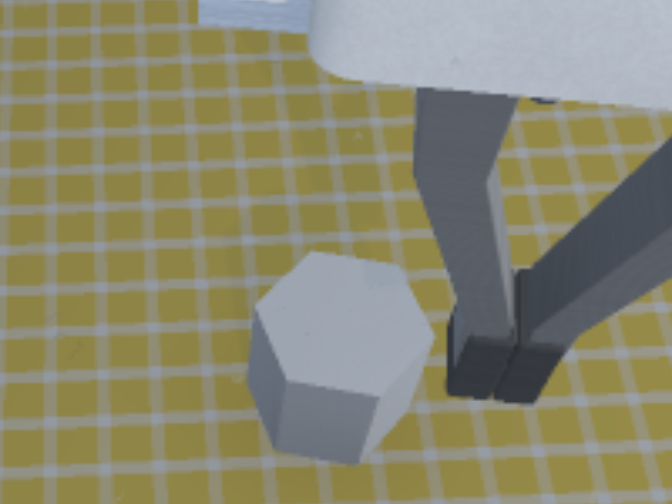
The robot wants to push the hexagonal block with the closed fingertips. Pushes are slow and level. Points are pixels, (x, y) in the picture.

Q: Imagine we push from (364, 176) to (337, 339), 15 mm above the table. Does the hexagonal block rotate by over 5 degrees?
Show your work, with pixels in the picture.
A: In the picture, it goes mostly down.
The center of mass is at (334, 361). Projected to the push's height, it's at (332, 370).
The push's line passes through the center of mass.
Pushing down, through the center of mass, slides it with almost no turn.
Answer: No
